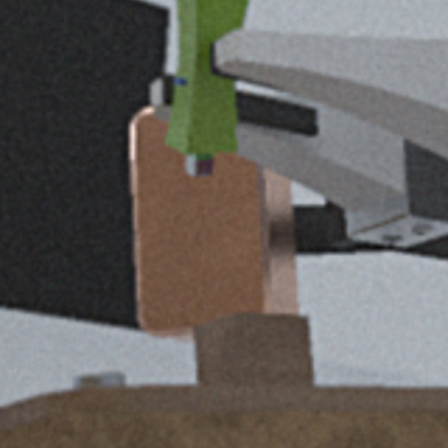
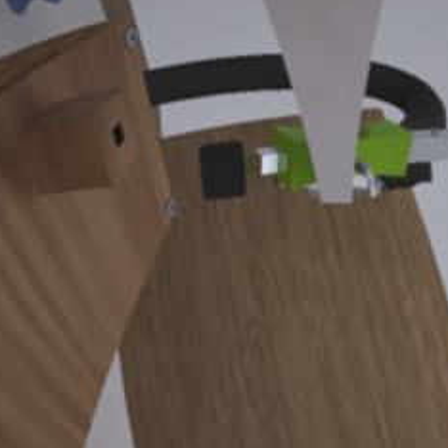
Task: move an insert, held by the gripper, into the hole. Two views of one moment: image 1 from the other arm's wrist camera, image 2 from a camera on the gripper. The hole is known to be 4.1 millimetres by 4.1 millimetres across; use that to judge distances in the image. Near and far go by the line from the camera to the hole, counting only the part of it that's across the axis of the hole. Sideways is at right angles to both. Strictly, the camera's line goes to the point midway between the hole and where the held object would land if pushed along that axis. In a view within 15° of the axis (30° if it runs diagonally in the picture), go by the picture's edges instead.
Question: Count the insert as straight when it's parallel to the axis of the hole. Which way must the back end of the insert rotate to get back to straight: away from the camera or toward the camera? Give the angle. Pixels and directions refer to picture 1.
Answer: Away from the camera, 32°
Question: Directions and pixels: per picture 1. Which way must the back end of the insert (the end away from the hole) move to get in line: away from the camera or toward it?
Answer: Away from the camera
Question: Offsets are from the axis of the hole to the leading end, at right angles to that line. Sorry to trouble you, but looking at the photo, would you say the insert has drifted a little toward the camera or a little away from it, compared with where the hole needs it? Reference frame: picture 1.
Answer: toward
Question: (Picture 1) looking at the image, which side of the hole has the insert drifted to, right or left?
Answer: left
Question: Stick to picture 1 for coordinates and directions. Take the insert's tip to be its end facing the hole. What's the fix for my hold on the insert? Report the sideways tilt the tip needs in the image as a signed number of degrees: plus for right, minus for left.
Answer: 8°
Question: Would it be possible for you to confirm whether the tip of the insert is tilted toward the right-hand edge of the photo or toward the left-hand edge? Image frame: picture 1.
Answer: It is tilted toward the left-hand edge.
